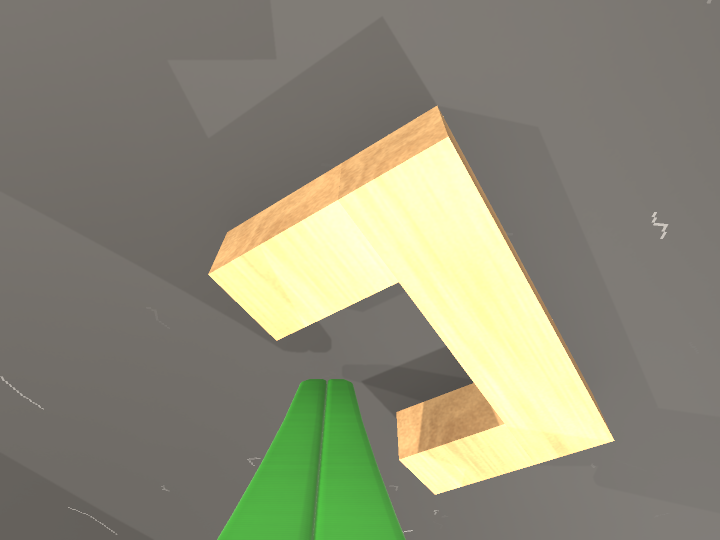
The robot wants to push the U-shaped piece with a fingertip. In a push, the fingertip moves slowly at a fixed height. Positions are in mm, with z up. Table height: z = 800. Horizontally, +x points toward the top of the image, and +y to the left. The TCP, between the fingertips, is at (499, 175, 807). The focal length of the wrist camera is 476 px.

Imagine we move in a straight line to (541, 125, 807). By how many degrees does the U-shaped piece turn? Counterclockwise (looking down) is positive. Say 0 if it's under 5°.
-17

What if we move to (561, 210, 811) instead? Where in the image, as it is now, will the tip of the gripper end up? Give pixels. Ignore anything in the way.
(94, 147)

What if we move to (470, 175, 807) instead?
(331, 452)
